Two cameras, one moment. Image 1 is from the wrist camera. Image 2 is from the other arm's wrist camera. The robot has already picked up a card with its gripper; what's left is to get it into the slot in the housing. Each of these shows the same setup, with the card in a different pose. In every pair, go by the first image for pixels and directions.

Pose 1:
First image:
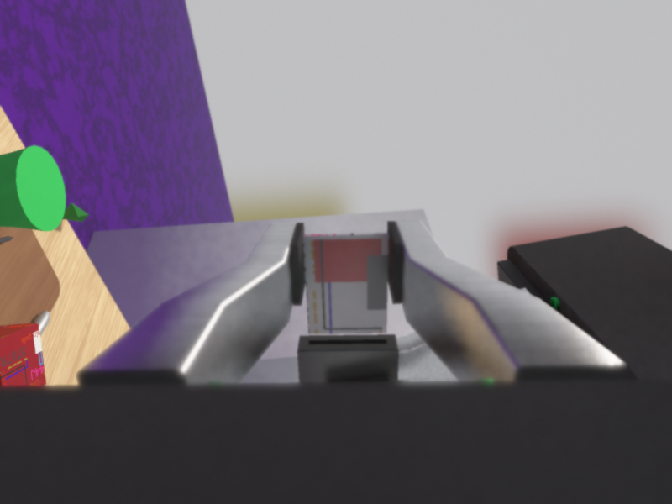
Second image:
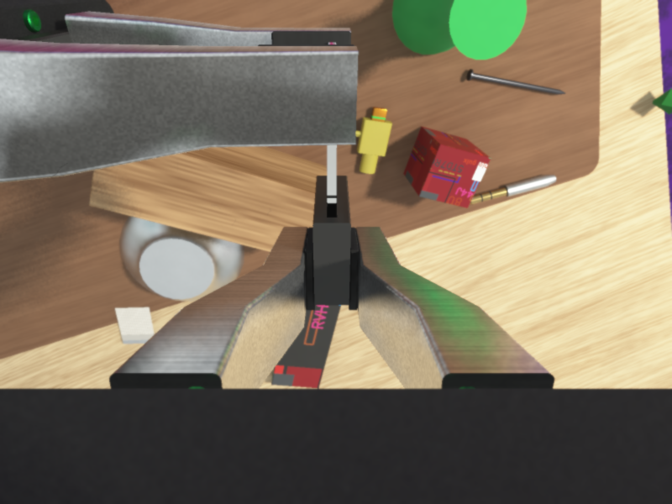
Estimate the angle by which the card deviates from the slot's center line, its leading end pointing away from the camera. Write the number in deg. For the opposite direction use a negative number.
0.0
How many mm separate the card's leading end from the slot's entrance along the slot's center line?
4 mm

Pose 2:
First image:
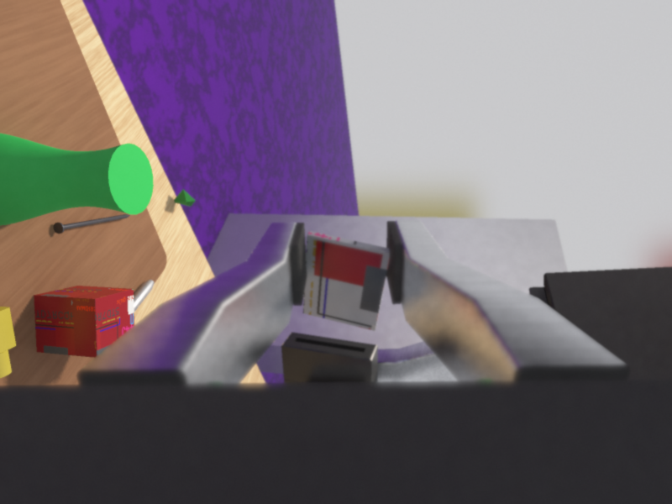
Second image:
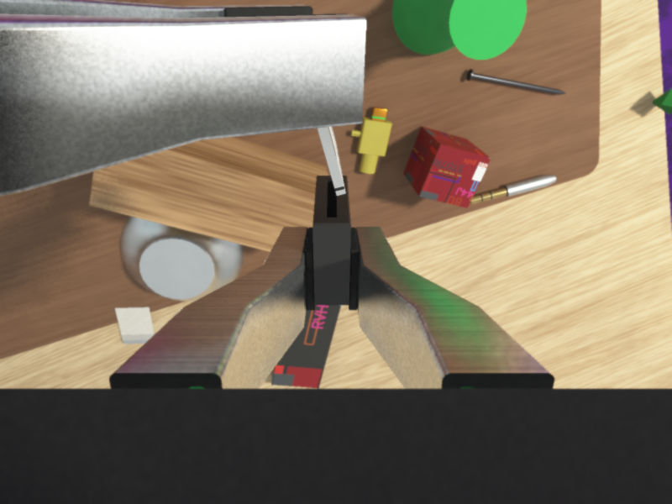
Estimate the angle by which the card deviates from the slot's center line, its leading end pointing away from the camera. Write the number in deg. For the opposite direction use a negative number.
16.6
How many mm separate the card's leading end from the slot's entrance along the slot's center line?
9 mm

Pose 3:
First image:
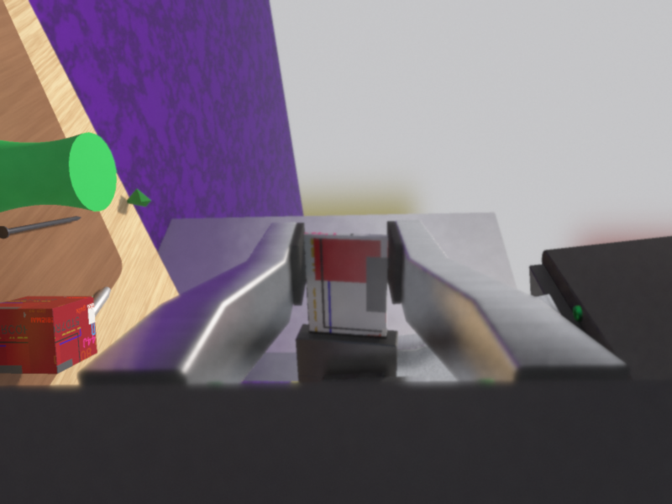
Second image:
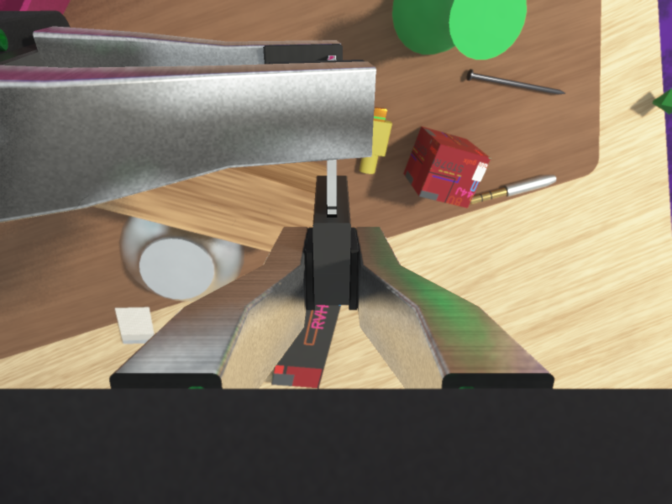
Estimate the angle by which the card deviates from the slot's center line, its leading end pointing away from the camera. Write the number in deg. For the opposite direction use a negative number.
0.0
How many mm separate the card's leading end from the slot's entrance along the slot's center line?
1 mm

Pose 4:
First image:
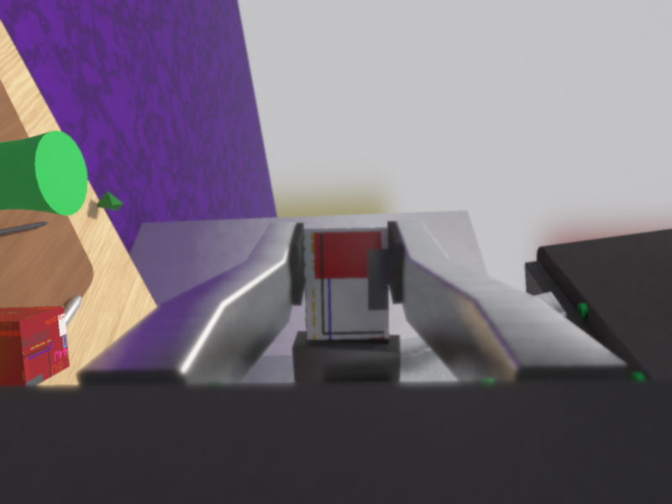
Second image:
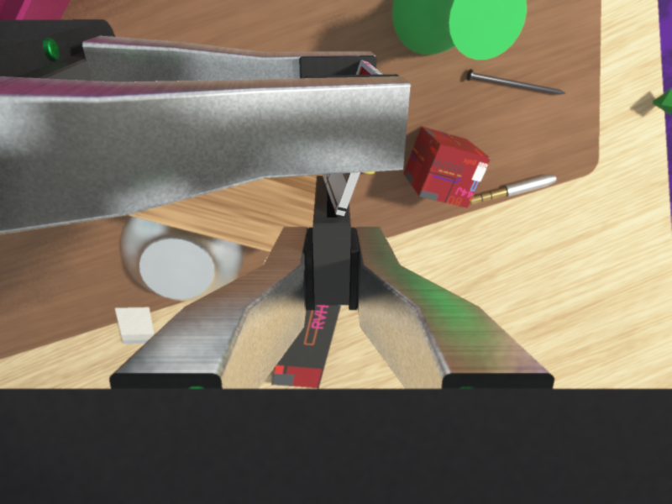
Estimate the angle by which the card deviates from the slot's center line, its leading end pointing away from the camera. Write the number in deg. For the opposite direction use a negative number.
-18.1
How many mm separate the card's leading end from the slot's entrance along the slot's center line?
1 mm
